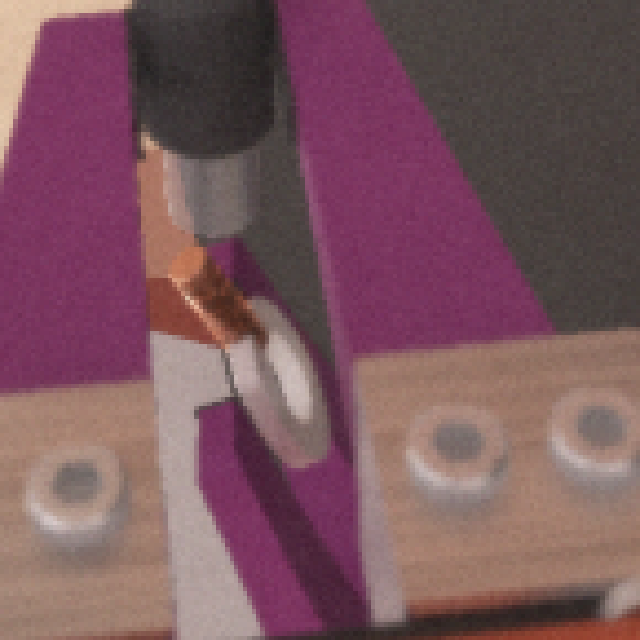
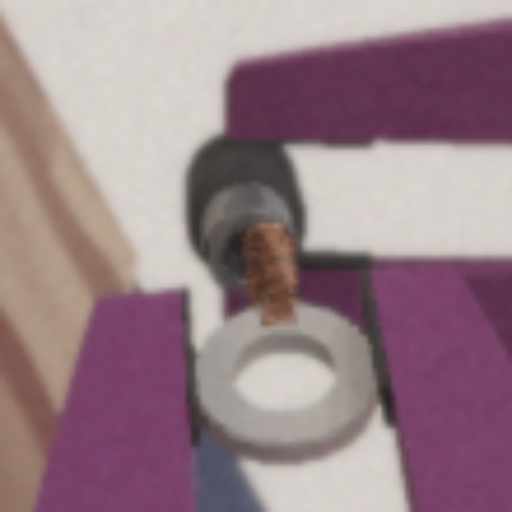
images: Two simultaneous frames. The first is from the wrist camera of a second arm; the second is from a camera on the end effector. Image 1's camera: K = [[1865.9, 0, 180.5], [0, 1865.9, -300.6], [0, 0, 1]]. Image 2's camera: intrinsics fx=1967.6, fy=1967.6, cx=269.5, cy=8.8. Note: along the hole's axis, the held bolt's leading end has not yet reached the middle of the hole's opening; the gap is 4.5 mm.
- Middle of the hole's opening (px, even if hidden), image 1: [215, 208]
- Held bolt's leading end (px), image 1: [187, 262]
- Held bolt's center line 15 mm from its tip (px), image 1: [275, 379]
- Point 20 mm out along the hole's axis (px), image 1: [227, 387]
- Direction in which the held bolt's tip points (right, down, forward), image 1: [-0.52, -0.79, -0.34]
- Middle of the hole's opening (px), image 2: [251, 254]
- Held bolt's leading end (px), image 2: [268, 239]
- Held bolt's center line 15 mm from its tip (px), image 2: [284, 376]
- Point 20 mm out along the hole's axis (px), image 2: [263, 334]
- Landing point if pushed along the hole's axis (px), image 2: [265, 223]
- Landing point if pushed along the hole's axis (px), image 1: [184, 220]
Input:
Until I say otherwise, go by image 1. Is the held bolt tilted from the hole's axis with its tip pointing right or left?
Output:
Left
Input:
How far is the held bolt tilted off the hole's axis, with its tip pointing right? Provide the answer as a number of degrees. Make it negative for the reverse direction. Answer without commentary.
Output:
-27
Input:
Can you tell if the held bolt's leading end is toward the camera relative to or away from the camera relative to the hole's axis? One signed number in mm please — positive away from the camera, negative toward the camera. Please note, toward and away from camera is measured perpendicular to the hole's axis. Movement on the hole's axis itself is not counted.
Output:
-1.2
